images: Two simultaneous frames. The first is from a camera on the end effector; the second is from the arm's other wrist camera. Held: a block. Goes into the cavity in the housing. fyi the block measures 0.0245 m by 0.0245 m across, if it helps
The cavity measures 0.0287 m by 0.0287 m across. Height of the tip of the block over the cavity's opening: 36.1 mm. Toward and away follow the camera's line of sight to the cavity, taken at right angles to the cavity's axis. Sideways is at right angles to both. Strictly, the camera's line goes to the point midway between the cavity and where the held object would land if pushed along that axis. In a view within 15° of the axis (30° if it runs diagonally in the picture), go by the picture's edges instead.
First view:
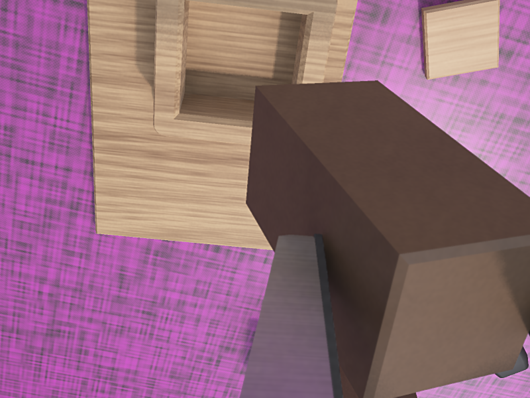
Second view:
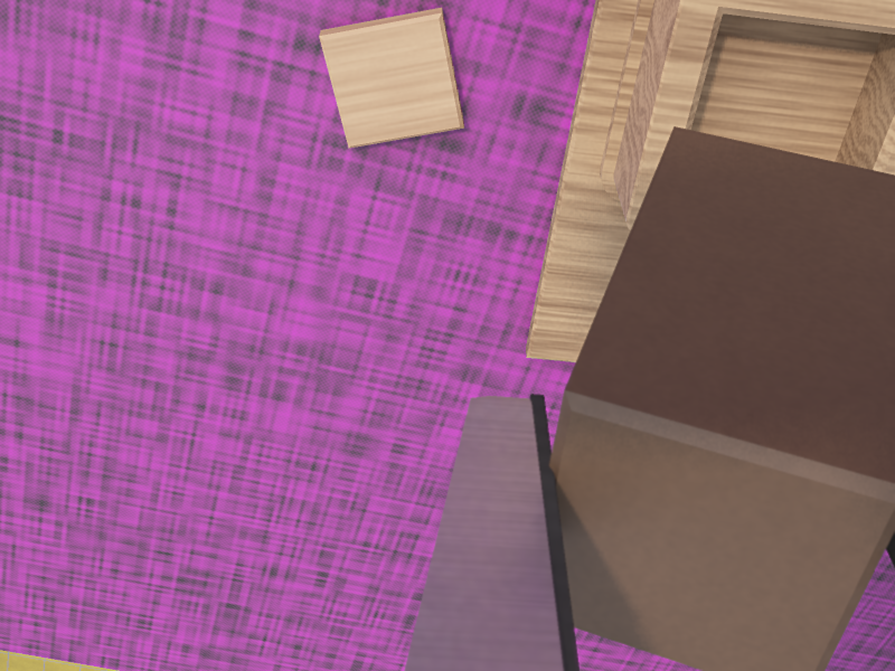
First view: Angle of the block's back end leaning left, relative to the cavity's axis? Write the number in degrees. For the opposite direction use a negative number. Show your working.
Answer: Tip at (308, 140)
50 mm back along its center line: (456, 311)
If it were straight, that would be at (333, 324)
The difference has a component of 128.0 px right
At about 7.86 px/mm, that's 128.0 / 7.86 = 16.3 mm
Its back end leans asin(16.3 / 50) = 19° that way, so its tip points left
=> -19
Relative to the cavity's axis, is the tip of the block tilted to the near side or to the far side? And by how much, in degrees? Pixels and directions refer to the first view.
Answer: near side, 1°
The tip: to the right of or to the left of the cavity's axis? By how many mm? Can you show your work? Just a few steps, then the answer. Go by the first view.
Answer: Tip at (308, 140), cavity at (240, 68)
Gap along the axis ≈ 36.1 mm
Pushed straight in, it lands at (299, 72)
Its miss has a component of 59.0 px right
Scale that way ≈ 4.1 px/mm
Offset = 59.0 / 4.1 = 14.4 mm
=> right, 14.4 mm
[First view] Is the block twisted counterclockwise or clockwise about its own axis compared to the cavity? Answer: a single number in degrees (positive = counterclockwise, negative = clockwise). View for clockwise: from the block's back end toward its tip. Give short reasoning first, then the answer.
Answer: Across its tip, its midline runs from (253, 145) to (360, 136)
Matched to the cavity, that would run from (253, 143) to (359, 138)
So it's rolled about 2° counterclockwise
=> 2
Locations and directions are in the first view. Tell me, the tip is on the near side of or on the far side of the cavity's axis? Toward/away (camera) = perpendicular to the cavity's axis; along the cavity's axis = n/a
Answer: far side
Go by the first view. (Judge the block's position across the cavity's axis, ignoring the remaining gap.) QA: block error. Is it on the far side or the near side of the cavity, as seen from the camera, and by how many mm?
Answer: Far side, 1.7 mm
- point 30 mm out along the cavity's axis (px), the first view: (235, 121)
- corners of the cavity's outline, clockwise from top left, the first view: (183, 1), (307, 16), (290, 127), (178, 115)
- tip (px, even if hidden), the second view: (756, 243)
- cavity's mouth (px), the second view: (794, 126)
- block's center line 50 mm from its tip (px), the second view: (695, 543)
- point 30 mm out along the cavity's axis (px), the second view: (861, 227)
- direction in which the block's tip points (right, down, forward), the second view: [0.33, -0.54, 0.78]
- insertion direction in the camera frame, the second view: [0.00, -0.58, 0.82]
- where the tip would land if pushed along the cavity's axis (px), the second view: (696, 118)
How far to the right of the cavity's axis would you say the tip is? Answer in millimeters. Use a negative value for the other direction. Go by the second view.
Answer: -11.1
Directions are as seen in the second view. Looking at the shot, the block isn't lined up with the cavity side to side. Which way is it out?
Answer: Left
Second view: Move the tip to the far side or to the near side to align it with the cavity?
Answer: far side
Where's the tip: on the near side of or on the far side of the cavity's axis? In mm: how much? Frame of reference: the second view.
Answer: near side, 9.3 mm
